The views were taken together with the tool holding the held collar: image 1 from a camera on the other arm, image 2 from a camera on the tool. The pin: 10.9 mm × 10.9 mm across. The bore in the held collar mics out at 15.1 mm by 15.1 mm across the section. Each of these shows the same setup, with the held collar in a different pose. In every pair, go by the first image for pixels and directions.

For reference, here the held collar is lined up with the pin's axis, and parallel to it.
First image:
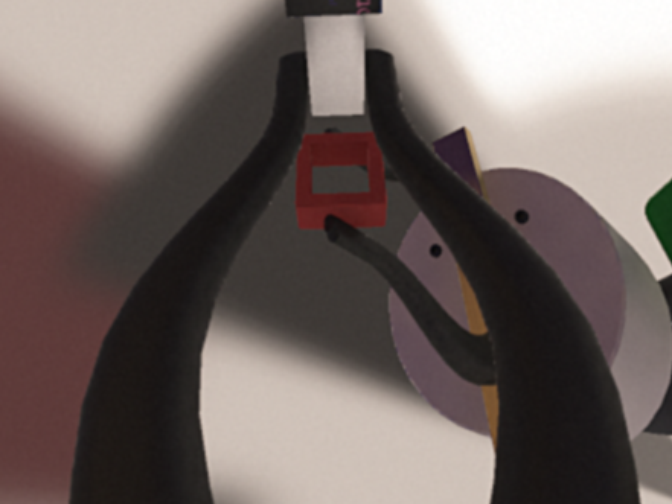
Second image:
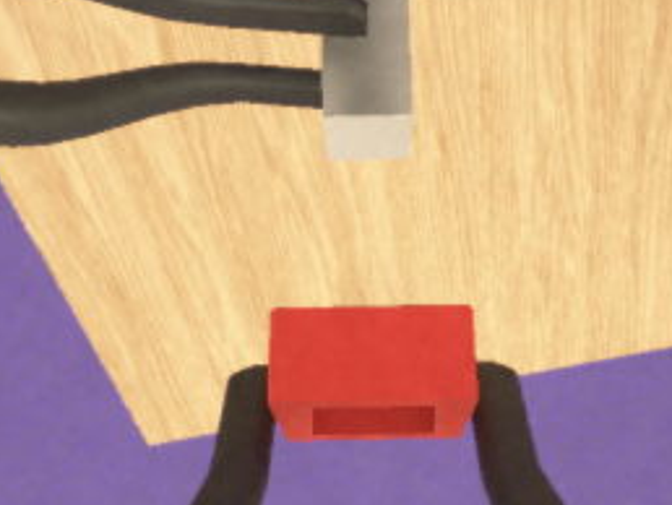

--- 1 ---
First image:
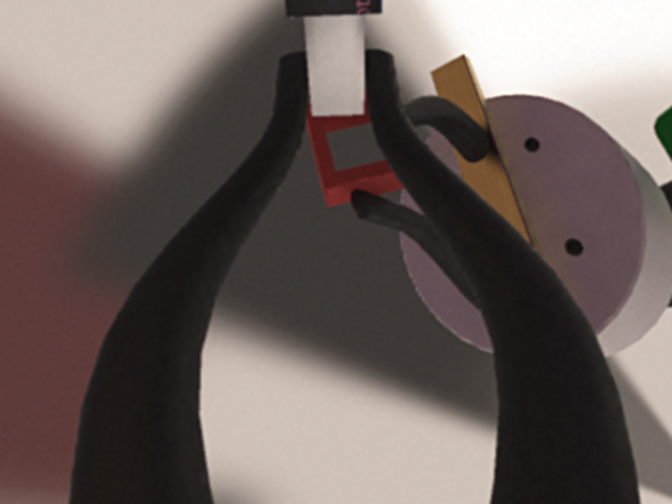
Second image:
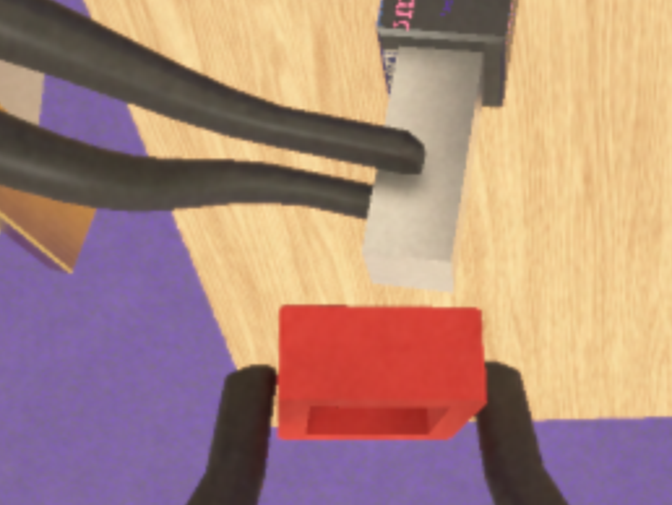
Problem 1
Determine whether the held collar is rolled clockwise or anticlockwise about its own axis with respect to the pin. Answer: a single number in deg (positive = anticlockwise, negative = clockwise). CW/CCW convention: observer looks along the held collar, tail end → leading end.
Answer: -12
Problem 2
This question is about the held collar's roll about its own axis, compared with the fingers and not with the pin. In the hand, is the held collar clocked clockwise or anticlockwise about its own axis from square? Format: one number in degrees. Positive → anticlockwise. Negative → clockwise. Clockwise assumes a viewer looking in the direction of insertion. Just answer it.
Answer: -6
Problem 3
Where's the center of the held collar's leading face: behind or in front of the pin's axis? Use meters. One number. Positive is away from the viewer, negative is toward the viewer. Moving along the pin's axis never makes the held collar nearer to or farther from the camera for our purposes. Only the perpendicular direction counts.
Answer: -0.0024
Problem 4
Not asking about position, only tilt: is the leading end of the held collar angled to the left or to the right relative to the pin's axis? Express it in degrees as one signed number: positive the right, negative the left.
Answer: 0
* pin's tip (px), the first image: (337, 96)
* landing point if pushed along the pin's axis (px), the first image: (360, 103)
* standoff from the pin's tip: 0.0100 m

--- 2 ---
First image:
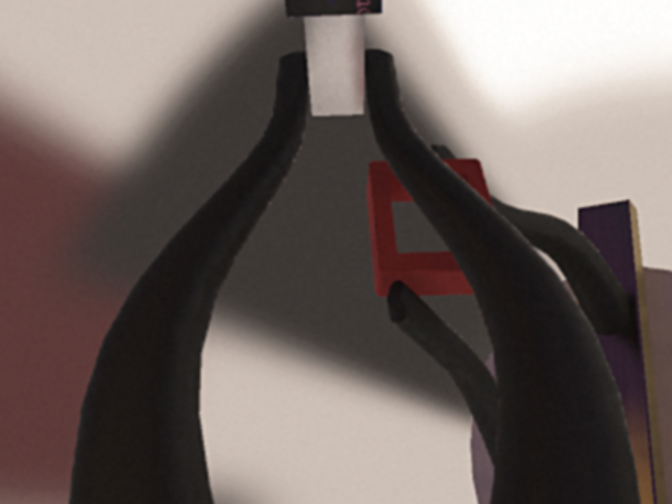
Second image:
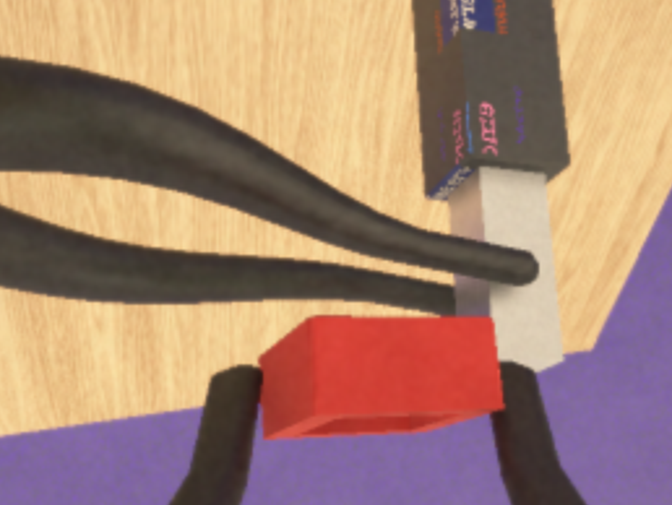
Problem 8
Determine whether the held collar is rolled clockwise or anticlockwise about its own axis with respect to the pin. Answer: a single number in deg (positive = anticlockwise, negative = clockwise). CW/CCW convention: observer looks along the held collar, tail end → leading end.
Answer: -1
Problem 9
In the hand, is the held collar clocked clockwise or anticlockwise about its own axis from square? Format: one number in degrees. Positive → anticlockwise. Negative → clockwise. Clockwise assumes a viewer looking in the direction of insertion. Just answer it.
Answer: -21
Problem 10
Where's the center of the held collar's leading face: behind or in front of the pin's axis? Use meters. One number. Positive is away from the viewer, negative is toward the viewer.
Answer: -0.0255
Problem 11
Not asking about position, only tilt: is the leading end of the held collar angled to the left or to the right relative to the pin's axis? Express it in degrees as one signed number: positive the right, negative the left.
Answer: 3
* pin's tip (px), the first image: (337, 96)
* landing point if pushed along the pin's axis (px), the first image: (434, 207)
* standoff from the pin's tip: 0.0011 m

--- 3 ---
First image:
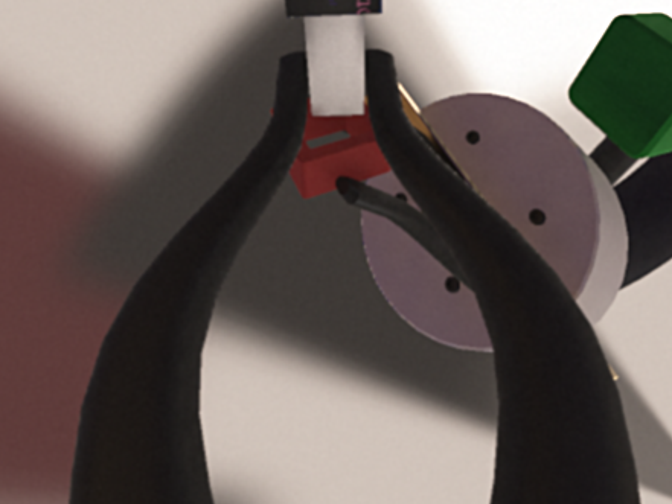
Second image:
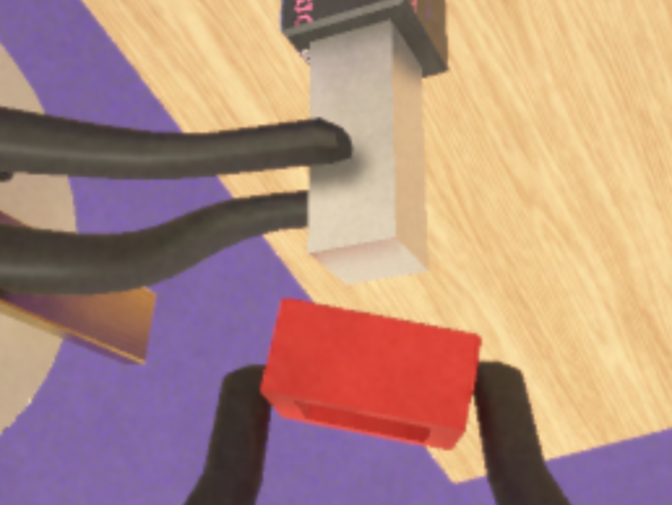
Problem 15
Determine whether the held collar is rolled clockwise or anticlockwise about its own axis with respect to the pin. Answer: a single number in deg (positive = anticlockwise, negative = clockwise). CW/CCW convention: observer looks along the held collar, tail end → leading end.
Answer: -23
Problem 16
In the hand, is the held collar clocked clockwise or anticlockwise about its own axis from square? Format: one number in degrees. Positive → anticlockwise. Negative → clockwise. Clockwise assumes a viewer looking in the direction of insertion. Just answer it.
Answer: 1
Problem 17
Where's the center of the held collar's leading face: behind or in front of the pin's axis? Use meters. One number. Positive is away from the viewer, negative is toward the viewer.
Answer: 0.0006
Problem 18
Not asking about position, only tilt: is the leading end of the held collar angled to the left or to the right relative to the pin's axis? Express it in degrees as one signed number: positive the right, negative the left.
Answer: 1
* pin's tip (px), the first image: (337, 96)
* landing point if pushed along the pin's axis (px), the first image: (327, 94)
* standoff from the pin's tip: 0.0088 m
